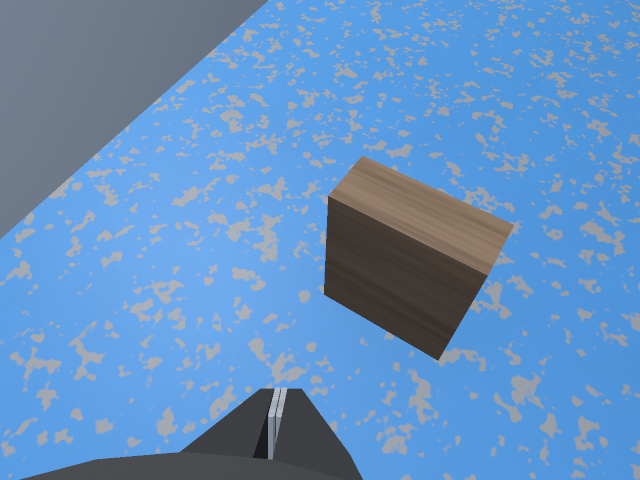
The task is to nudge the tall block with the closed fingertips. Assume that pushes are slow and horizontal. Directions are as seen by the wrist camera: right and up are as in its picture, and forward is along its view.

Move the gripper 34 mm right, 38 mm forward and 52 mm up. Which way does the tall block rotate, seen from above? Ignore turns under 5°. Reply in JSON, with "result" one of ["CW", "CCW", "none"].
{"result": "CW"}

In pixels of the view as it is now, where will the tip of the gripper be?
[374, 247]

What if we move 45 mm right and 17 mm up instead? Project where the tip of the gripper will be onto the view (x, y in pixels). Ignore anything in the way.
[420, 360]

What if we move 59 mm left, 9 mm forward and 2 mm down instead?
[110, 406]
